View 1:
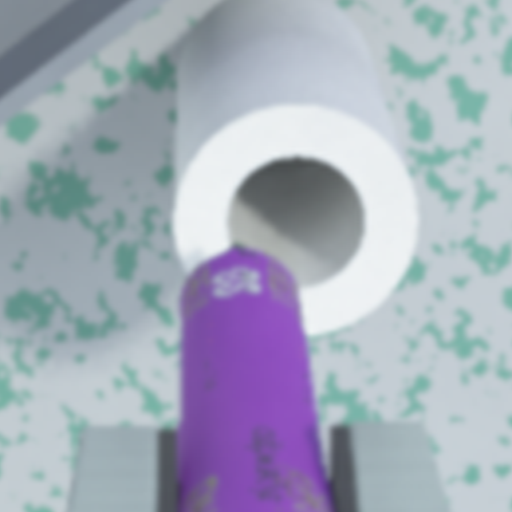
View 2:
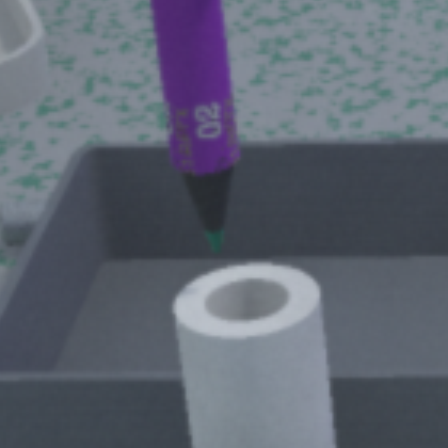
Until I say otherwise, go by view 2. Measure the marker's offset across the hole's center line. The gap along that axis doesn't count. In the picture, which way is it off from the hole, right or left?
left

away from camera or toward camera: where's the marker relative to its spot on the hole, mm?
away from camera, 5 mm

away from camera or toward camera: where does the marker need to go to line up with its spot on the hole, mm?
toward camera, 5 mm
